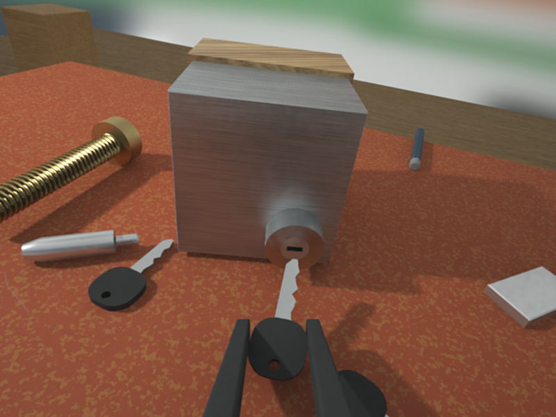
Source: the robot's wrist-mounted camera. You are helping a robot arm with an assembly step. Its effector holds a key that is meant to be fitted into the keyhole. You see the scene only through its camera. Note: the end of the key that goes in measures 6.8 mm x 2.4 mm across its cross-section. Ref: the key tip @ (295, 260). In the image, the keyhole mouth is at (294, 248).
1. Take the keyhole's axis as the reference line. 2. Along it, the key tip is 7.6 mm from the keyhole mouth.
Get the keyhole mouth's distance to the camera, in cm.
15.9 cm
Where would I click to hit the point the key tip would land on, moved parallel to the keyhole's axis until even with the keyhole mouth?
(294, 248)
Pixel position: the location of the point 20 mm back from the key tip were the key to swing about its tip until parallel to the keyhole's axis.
(297, 296)
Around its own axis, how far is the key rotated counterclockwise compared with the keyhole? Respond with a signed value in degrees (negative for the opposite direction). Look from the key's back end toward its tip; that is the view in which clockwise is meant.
+6
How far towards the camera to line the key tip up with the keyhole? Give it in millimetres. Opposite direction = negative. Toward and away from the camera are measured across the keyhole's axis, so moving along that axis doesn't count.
0
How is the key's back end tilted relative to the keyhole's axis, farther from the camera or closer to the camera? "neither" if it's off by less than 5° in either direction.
farther
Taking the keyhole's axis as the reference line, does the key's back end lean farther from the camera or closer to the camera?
farther
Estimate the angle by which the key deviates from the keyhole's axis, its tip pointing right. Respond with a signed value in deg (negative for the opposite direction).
+13
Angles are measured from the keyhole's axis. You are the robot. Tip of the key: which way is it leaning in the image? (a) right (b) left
a
